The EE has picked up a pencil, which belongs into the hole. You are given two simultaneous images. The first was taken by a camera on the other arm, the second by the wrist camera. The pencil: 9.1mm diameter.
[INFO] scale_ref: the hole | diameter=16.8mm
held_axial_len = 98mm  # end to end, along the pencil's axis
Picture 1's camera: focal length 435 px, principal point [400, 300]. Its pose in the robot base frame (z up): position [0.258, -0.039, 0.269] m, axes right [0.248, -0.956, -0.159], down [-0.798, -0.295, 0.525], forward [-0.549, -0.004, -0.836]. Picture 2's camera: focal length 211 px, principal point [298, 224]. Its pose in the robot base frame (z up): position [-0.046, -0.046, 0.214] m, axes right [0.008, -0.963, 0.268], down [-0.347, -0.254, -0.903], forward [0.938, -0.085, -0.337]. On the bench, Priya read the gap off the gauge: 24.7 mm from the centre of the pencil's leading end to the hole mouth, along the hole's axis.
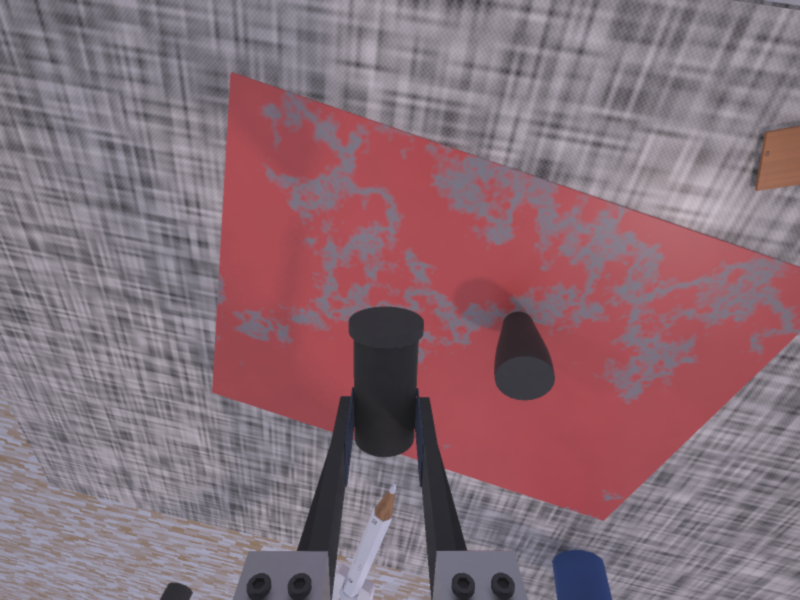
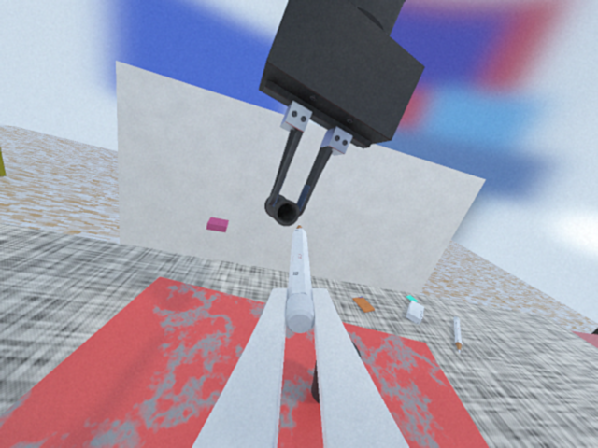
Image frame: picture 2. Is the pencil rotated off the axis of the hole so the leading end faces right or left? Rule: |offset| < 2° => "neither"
Right
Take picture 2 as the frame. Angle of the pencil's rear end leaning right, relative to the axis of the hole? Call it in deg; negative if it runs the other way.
-17
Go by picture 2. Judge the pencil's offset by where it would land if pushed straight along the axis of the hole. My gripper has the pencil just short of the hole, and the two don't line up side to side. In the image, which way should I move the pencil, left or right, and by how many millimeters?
Left, 3.3 mm
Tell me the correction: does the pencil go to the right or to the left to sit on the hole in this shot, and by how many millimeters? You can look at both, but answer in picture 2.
To the left, 3.3 millimeters
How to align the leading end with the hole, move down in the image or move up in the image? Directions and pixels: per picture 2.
Up
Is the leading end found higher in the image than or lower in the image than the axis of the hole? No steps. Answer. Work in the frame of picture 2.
Lower
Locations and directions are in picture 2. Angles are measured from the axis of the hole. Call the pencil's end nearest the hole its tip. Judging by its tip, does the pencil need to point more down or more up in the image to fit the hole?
down
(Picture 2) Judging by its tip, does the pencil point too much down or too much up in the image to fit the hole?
up
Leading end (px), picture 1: [395, 483]
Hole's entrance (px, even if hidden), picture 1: [384, 437]
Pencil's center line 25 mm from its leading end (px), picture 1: [380, 518]
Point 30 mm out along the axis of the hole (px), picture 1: [383, 498]
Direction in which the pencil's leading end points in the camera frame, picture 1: [0.26, -0.82, -0.51]
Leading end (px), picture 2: [299, 224]
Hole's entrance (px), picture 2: [287, 213]
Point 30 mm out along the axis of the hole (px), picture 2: [297, 220]
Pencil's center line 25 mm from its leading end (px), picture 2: [299, 236]
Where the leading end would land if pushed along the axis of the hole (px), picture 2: [290, 218]
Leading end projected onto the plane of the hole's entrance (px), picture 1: [396, 433]
